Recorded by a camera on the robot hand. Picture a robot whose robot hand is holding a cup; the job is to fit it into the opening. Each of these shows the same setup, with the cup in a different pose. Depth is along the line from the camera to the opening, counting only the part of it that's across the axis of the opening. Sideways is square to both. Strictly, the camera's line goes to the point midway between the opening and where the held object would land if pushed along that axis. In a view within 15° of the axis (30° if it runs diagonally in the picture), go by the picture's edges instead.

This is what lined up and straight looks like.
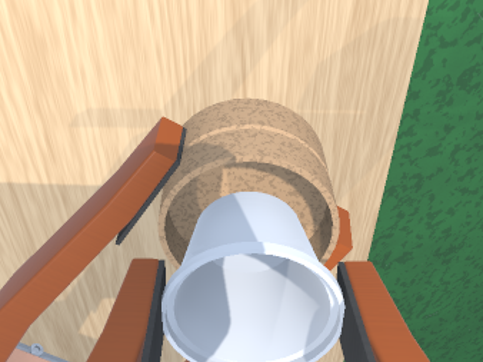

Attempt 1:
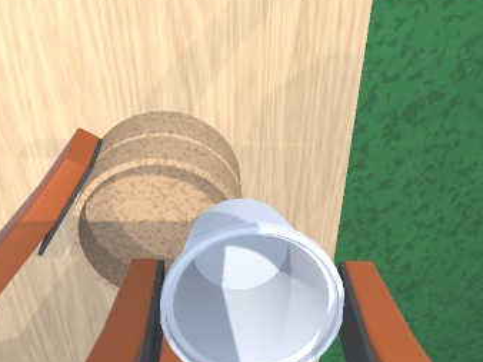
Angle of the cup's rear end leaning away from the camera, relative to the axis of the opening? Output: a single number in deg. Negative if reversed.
-7.4

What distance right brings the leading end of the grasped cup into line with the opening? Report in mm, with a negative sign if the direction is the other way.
-18.6

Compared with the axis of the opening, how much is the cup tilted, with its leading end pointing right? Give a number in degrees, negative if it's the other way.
-2.4

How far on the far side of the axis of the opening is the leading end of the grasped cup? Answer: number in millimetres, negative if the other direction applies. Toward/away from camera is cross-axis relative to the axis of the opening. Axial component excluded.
-0.3

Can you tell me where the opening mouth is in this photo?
[158, 235]

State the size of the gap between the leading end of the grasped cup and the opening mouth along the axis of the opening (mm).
4.2 mm

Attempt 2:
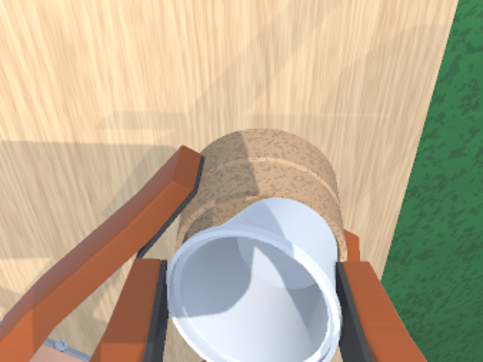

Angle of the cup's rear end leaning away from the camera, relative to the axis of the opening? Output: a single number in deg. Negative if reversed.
-11.3

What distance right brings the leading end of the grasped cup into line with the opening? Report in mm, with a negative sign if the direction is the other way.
-5.7

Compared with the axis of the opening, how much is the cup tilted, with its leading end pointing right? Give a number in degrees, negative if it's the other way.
17.5

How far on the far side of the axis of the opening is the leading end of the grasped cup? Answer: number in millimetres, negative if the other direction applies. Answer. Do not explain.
-8.2

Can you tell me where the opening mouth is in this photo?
[259, 258]

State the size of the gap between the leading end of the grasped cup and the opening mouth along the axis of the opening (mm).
4.3 mm

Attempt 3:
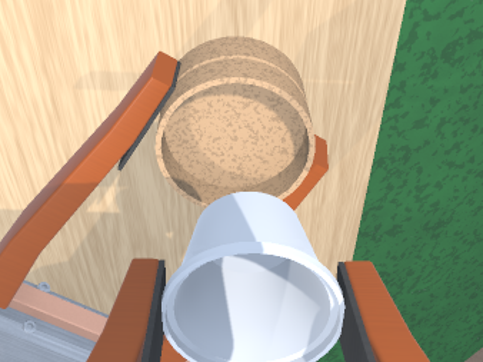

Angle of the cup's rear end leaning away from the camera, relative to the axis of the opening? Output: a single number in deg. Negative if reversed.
-0.1

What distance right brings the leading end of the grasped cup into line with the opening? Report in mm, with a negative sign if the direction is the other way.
-2.5

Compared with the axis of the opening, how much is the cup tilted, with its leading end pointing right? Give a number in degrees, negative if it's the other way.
0.0

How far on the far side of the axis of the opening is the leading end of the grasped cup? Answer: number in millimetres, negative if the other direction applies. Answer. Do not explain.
5.5

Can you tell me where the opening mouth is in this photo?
[234, 149]

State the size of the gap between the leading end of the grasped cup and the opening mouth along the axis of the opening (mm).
26.7 mm

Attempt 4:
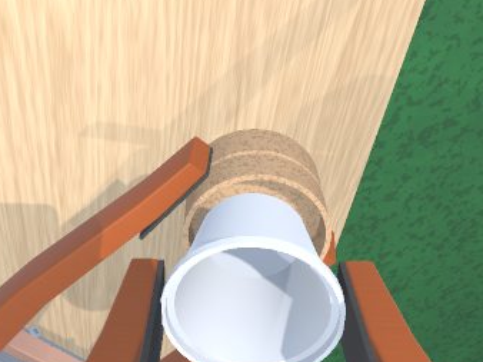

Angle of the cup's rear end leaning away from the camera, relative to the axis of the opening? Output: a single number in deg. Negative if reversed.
-0.8

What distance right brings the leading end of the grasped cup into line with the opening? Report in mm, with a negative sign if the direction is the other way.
0.9

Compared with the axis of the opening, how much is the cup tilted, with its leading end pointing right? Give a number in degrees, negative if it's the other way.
3.0

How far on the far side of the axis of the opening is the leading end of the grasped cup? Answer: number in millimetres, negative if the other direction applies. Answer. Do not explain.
-19.5

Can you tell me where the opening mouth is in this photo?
[256, 237]

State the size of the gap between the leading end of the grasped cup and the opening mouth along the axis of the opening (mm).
25.3 mm

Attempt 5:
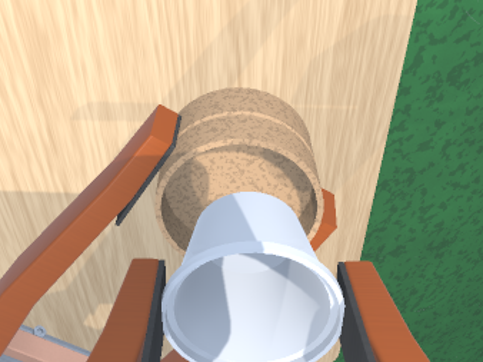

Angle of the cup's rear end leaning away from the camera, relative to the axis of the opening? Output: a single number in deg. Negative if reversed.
-0.3

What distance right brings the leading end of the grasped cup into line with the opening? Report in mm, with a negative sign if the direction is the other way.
-1.9

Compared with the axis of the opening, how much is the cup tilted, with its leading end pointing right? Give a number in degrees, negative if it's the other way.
-0.1

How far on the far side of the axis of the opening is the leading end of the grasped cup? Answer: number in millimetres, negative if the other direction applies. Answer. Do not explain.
-2.3

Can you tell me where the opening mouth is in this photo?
[238, 210]

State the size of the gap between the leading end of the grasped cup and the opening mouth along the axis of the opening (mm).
11.6 mm

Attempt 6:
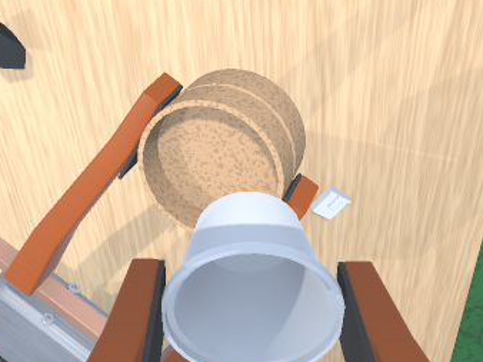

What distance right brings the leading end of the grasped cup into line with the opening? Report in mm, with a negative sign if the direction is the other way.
-16.1

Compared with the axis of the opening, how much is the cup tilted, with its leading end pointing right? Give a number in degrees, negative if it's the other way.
-19.5

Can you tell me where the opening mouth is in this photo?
[207, 173]

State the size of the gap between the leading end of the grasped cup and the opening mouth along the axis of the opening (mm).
22.3 mm

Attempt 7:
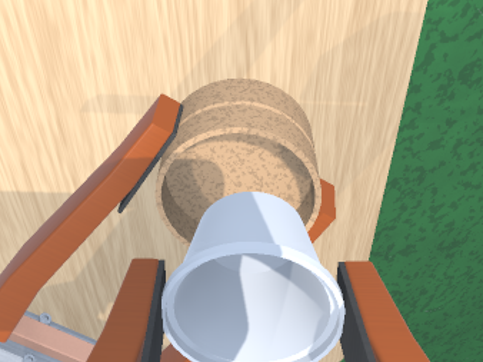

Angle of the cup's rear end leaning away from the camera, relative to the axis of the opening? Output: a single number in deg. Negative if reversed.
0.0

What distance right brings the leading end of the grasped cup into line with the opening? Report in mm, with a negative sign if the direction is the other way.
-3.2

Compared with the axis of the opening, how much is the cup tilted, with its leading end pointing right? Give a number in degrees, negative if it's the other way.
0.2

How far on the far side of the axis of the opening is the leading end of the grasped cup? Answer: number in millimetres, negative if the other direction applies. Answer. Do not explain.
-1.4

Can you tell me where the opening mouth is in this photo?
[237, 199]

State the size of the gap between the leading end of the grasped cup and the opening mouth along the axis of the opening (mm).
14.9 mm
